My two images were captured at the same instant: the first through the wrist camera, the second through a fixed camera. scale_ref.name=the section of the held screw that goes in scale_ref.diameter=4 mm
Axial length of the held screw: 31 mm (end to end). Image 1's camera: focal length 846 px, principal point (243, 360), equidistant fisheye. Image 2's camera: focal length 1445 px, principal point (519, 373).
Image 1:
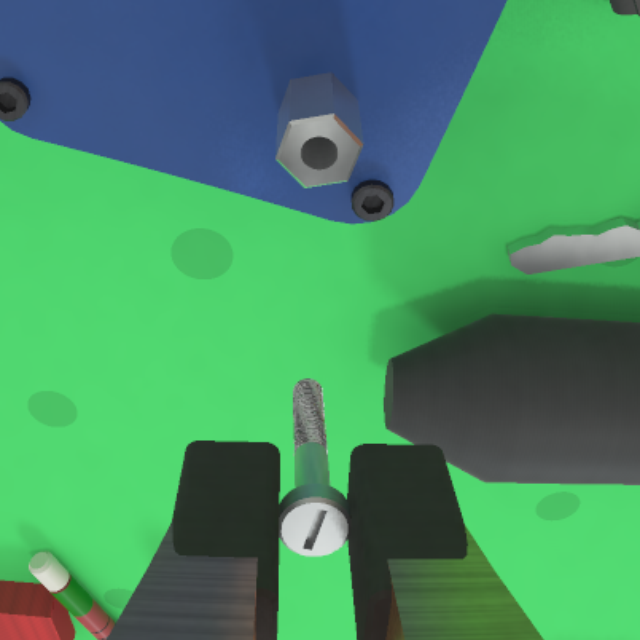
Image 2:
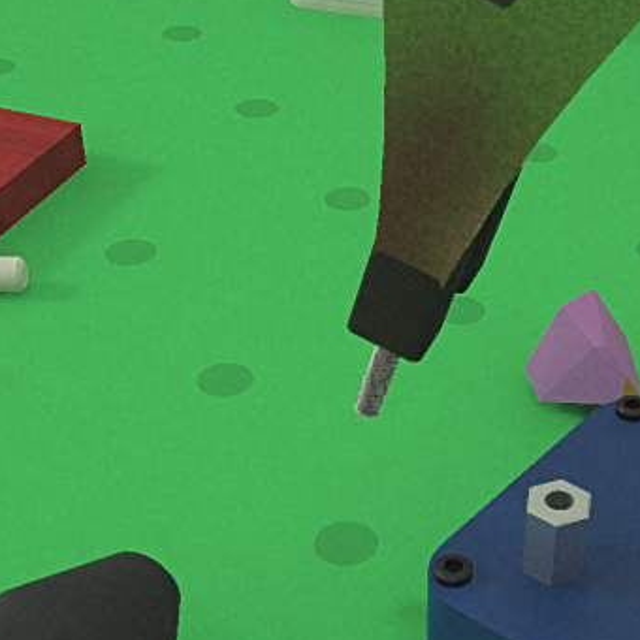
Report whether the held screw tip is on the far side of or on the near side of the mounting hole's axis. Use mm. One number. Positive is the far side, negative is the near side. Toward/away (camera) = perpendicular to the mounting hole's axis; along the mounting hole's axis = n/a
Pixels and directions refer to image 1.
30.9

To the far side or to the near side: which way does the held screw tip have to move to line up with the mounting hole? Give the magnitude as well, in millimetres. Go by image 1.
30.9 mm to the near side

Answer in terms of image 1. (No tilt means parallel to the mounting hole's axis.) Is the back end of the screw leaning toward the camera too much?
Yes

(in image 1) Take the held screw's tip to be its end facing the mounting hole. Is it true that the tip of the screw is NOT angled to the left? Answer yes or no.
no

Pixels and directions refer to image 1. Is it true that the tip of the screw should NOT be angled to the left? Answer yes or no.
yes

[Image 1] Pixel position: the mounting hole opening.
(319, 153)

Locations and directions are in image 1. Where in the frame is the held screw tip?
(307, 390)

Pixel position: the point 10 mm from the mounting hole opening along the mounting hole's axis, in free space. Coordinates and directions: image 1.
(320, 196)

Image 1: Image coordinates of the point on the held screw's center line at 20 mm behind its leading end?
(311, 473)

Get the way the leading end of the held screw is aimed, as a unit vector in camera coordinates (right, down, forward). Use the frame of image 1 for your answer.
[0.04, -0.43, 0.90]

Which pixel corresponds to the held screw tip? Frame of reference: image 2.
(367, 408)

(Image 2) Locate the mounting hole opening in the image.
(559, 500)

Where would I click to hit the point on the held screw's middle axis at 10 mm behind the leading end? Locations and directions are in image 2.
(384, 362)

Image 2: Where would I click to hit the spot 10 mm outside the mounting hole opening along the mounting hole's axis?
(564, 448)

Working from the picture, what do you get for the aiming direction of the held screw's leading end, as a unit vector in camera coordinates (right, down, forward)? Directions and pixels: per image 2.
[-0.32, 0.69, 0.65]

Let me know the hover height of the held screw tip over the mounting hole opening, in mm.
8.0

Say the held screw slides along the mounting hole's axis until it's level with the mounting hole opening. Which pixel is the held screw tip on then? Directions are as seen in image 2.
(367, 449)

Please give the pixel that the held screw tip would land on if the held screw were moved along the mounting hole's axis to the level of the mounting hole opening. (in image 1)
(307, 350)
